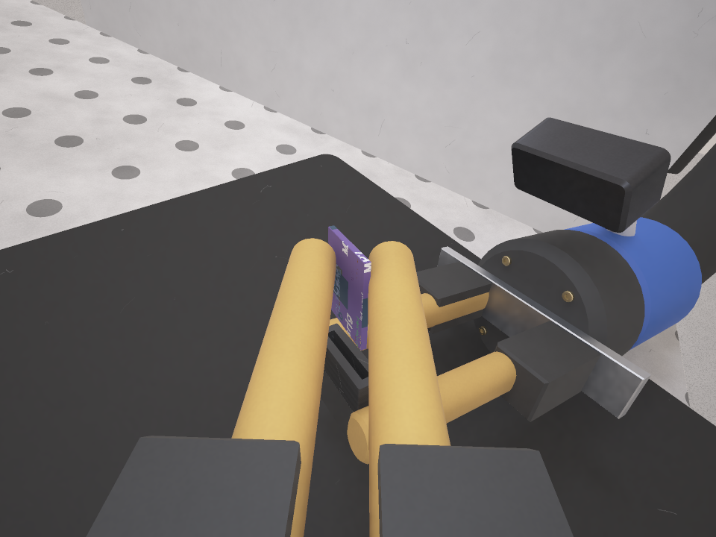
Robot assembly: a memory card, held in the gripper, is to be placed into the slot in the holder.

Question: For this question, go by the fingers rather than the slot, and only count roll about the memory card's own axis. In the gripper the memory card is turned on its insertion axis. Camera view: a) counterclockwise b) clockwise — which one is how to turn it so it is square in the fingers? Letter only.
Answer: b
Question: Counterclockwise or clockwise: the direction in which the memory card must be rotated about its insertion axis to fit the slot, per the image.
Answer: counterclockwise
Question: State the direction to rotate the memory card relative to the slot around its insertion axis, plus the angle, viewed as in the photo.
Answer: counterclockwise, 4°
